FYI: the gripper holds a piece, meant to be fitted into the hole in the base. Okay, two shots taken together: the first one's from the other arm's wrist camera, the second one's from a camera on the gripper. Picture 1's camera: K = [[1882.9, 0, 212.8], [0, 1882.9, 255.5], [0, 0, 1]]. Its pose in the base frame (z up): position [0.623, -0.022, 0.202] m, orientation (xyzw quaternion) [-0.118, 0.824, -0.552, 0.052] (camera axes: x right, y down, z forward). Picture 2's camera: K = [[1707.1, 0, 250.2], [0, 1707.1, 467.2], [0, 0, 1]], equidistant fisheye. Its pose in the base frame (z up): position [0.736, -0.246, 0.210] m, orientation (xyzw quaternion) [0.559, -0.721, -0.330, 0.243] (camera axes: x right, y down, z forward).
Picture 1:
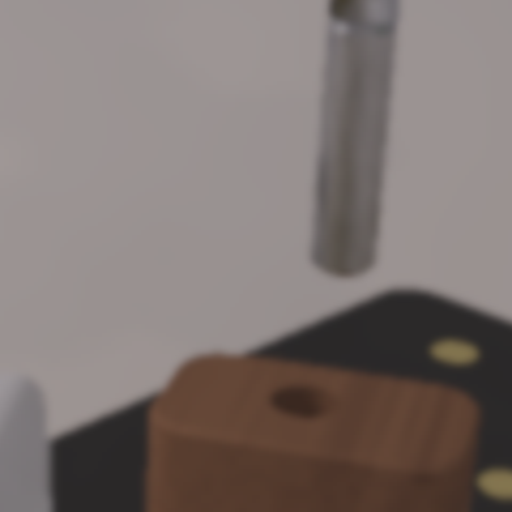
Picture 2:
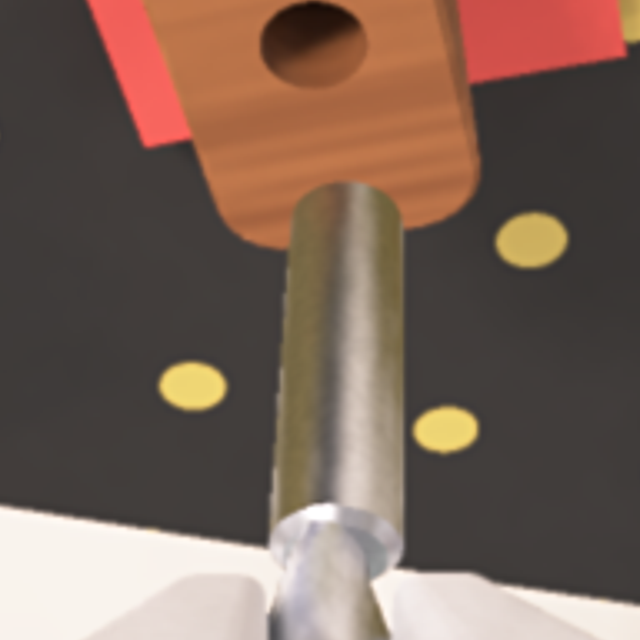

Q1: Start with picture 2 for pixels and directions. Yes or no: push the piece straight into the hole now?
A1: No. Swing the piece's tail end 2° right, pivoting on its leading end. Move the piece 2 mm left and 3 mm to the near side. Then push it straight in.
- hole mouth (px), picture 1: [304, 401]
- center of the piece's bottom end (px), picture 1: [342, 265]
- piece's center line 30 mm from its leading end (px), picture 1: [361, 29]
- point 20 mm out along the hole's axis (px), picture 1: [315, 253]
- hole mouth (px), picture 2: [313, 45]
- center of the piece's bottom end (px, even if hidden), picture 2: [346, 216]
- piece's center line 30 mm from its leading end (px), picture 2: [335, 541]
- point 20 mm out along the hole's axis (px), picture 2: [316, 203]
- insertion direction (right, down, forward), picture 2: [0.02, -0.75, 0.66]
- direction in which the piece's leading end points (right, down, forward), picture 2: [0.06, -0.76, 0.64]
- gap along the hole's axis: 18 mm
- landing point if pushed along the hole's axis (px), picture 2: [341, 72]
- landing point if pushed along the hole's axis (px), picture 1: [331, 399]
